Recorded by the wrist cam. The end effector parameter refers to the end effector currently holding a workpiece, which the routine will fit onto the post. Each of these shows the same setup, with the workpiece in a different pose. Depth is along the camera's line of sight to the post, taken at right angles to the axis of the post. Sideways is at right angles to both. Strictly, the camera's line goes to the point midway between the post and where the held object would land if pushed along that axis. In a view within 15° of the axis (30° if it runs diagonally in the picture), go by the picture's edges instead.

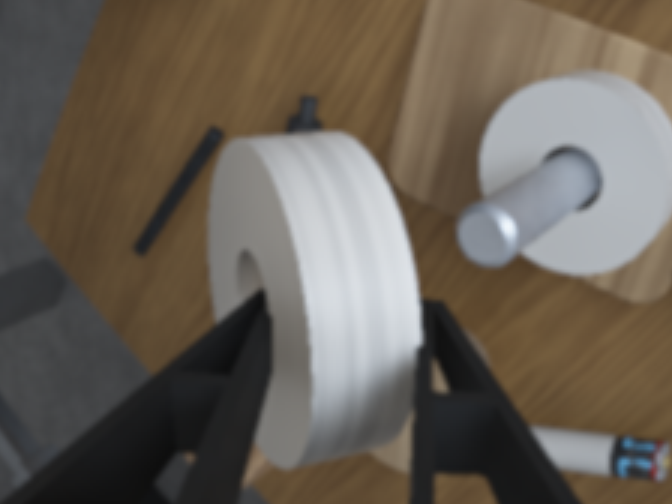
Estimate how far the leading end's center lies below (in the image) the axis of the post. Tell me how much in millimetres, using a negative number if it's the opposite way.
-4
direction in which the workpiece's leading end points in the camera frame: [0.87, -0.09, 0.48]

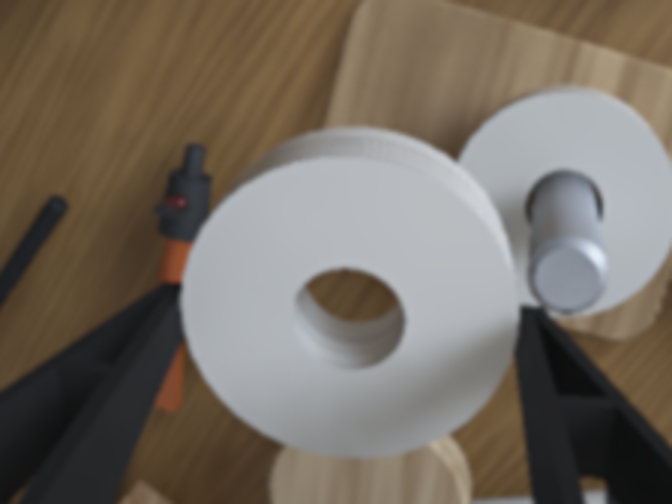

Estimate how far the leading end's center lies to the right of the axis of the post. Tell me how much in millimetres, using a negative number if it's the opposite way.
-29
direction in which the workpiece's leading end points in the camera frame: [0.00, -0.32, 0.95]

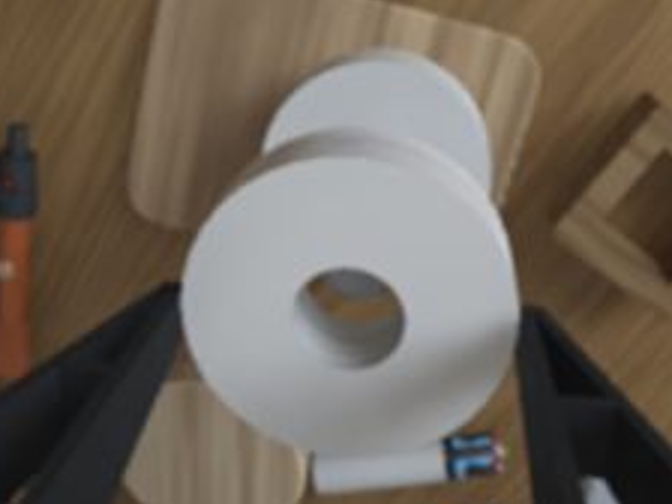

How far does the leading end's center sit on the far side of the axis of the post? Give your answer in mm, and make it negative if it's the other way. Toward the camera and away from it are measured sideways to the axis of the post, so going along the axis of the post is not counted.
0

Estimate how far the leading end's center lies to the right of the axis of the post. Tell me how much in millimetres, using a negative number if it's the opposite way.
0
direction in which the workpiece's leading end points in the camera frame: [0.00, -0.32, 0.95]

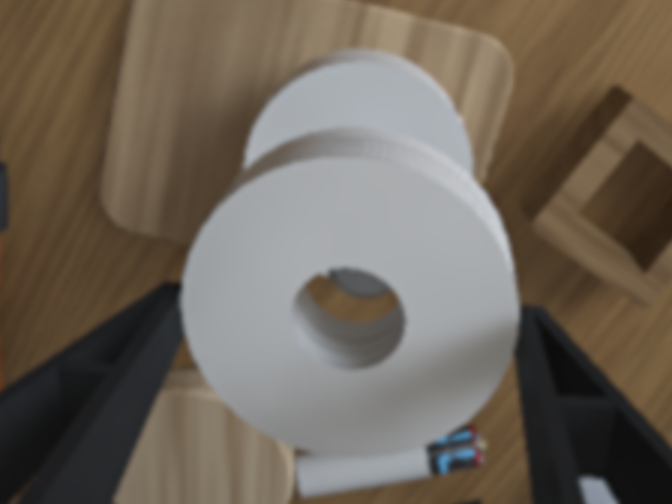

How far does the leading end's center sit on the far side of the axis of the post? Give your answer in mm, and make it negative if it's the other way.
0

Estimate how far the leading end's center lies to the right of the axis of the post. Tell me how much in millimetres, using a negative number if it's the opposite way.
-2
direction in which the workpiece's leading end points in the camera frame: [0.00, -0.32, 0.95]

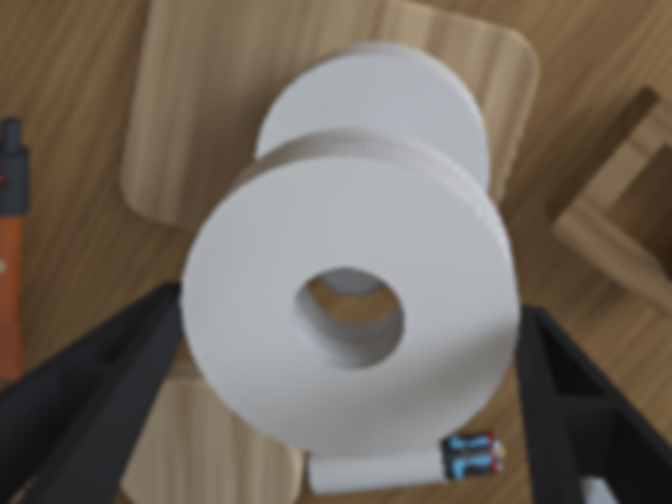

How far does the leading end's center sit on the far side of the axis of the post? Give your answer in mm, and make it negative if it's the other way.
2

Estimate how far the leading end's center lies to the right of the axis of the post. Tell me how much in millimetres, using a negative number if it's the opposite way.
1
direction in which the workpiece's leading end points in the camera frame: [0.00, -0.32, 0.95]

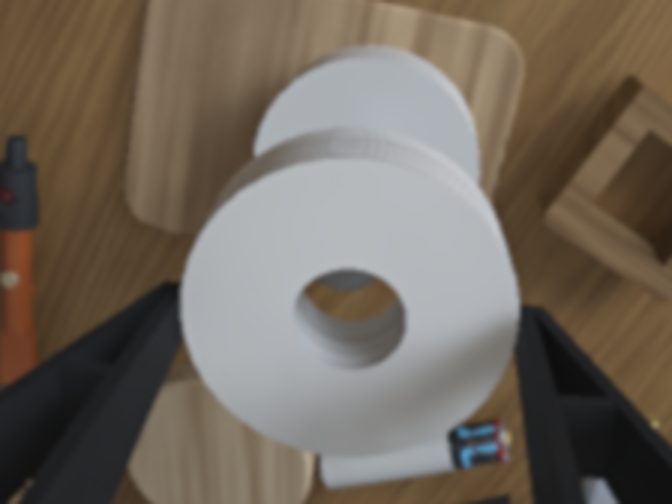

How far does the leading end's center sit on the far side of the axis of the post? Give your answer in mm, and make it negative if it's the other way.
0

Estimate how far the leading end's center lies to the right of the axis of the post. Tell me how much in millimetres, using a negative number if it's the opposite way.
2
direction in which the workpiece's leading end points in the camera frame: [-0.06, -0.34, 0.94]

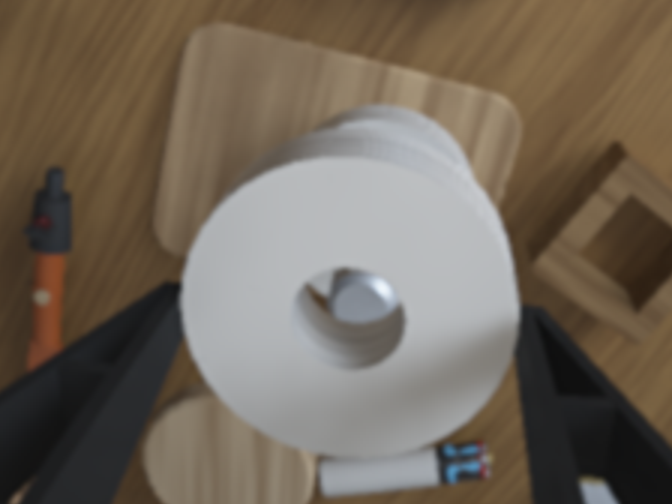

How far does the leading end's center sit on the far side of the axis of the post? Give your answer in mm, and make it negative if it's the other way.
-16
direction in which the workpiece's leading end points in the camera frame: [0.00, -0.32, 0.95]
